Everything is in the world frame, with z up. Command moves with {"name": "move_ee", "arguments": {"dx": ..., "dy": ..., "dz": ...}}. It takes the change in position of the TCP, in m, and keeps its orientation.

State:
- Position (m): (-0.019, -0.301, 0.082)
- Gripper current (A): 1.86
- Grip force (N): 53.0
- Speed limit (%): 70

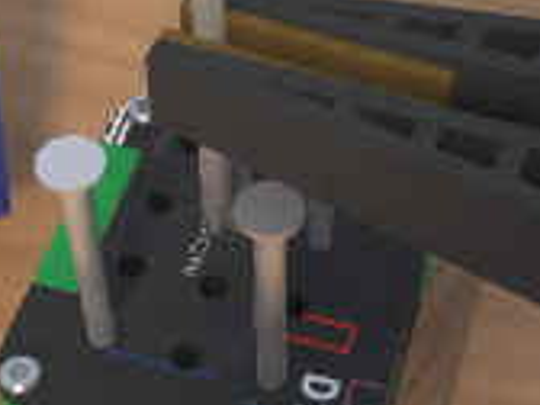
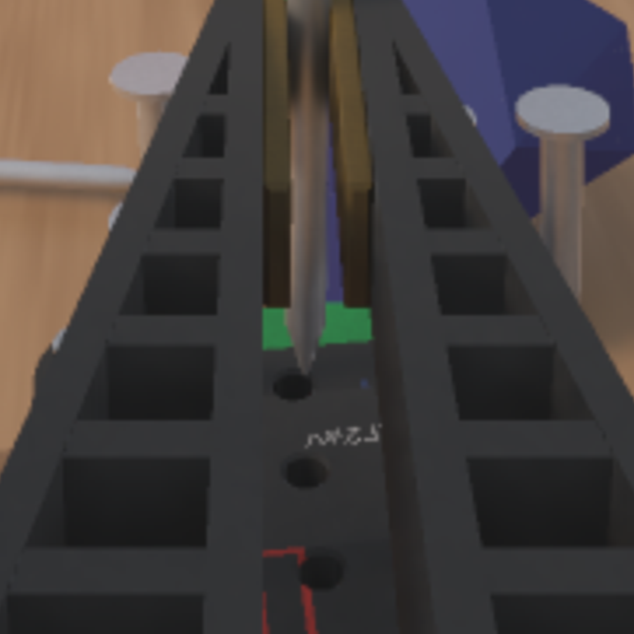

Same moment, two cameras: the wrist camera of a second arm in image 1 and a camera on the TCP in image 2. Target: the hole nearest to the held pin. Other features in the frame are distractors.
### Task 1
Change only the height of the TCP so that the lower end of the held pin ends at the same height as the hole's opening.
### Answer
{"name": "move_ee", "arguments": {"dx": 0.000, "dy": 0.000, "dz": -0.014}}
